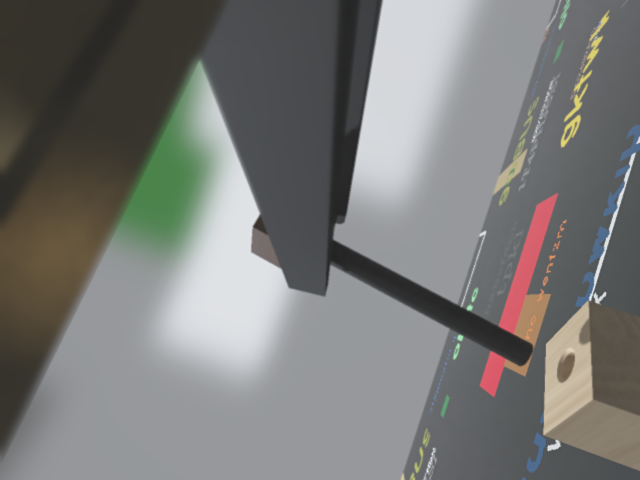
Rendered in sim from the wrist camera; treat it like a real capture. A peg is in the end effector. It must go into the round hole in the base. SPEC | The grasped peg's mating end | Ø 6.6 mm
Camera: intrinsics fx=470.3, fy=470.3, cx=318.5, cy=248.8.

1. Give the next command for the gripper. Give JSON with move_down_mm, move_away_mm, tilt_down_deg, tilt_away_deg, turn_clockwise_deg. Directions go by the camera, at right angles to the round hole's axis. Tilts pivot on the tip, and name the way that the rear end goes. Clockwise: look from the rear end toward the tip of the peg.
{"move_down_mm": -0.9, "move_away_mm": -2.9, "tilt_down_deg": 9, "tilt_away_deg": -3, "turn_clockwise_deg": 0}
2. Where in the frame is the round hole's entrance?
[565, 365]
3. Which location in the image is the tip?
[527, 355]
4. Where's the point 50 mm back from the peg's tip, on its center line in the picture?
[353, 263]
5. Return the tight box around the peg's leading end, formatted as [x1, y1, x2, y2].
[521, 345, 533, 365]
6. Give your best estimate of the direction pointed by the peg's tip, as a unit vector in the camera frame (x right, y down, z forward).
[0.87, 0.46, -0.19]
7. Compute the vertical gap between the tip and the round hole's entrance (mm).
8.2 mm
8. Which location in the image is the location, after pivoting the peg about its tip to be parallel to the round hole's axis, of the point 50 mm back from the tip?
[340, 290]
